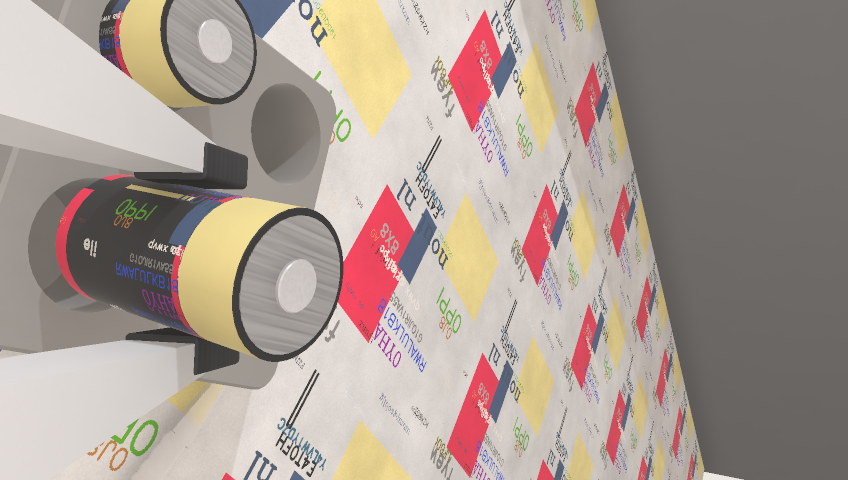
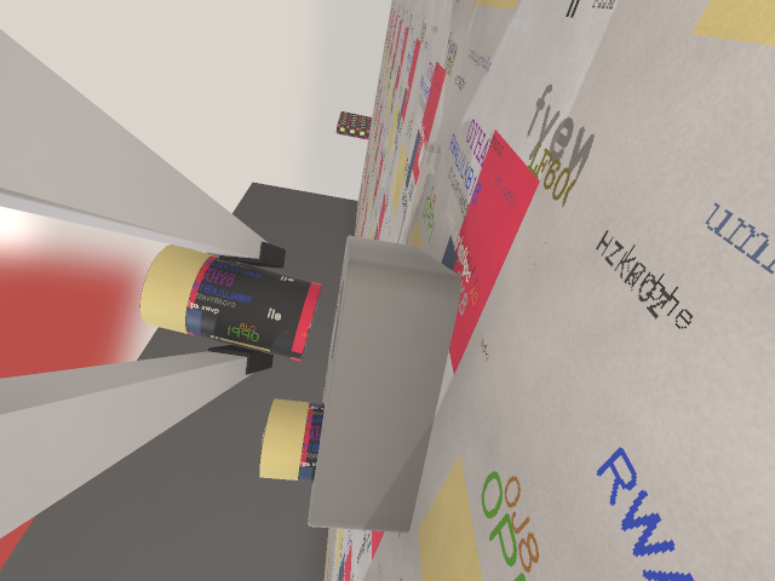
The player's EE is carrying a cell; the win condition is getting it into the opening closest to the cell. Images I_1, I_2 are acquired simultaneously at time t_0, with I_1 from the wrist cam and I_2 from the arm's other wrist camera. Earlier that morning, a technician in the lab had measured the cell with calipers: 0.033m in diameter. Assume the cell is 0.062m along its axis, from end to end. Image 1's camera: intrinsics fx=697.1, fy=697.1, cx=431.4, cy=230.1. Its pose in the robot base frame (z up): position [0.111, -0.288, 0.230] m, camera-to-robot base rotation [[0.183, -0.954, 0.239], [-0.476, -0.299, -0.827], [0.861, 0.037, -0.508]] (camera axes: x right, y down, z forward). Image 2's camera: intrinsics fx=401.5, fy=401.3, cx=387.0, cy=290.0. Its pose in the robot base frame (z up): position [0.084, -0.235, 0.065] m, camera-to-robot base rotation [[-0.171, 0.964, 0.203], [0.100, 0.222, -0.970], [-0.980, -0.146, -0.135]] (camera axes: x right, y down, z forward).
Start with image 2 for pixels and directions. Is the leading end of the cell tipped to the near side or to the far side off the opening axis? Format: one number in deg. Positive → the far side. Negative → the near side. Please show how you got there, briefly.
Leading end at [312, 322]
50 mm back along its center line: [190, 291]
If it were straight, that would be at [187, 305]
The difference has a component of 0.9 px to the near side
At about 0.86 px/mm, that's 0.9 / 0.86 = 1.0 mm
Its tail end leans asin(1.0 / 50) = 1° that way, so its leading end points to the far side
=> +1

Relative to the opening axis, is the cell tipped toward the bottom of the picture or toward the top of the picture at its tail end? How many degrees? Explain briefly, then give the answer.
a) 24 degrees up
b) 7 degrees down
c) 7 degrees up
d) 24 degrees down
Leading end at [312, 322]
50 mm back along its center line: [190, 291]
If it were straight, that would be at [187, 305]
The difference has a component of 14.9 px toward the top of the picture
At about 2.5 px/mm, that's 14.9 / 2.5 = 6.0 mm
Its tail end leans asin(6.0 / 50) = 7° that way, so its leading end points toward the bottom of the picture
=> c

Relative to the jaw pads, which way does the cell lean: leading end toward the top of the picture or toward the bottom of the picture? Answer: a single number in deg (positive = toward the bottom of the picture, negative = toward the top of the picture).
+9

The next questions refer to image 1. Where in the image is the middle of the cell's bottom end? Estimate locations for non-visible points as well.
[118, 238]

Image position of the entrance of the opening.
[95, 245]

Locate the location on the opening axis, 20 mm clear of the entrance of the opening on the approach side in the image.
[145, 249]

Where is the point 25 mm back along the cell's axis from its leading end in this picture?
[182, 255]

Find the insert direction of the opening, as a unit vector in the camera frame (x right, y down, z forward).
[-0.86, -0.04, 0.51]

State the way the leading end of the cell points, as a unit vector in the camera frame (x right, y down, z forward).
[-0.84, -0.16, 0.52]

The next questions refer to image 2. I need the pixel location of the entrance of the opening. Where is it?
[337, 320]

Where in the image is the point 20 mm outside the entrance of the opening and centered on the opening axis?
[289, 314]

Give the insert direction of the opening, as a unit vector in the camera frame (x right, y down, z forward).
[0.98, 0.15, 0.13]

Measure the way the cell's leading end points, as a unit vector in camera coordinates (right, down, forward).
[0.95, 0.26, 0.14]

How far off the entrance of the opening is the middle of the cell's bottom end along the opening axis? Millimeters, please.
10.3 mm

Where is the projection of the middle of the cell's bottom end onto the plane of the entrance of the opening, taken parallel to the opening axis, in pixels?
[336, 325]

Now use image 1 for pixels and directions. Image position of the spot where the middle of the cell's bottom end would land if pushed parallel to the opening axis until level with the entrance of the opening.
[93, 236]
